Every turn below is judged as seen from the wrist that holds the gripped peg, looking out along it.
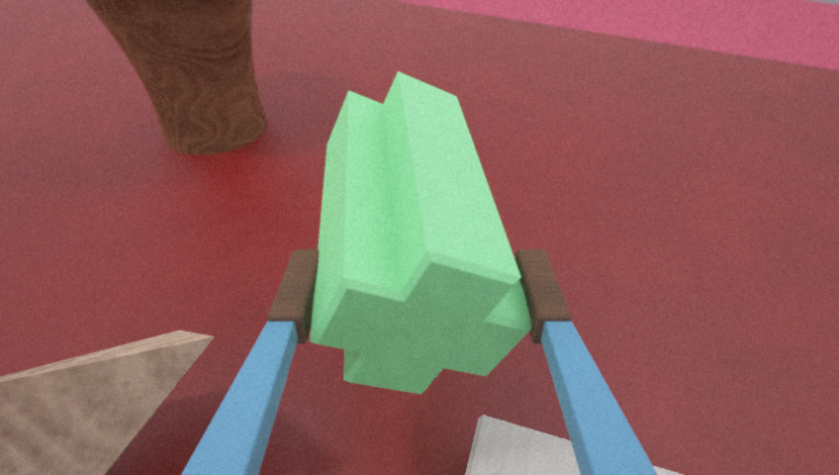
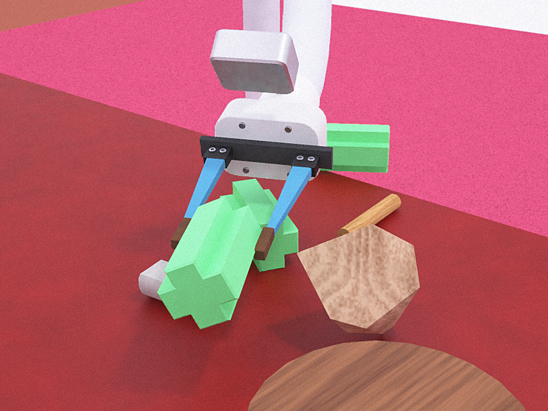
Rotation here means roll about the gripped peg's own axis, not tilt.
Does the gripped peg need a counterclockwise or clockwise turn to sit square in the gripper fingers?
counterclockwise
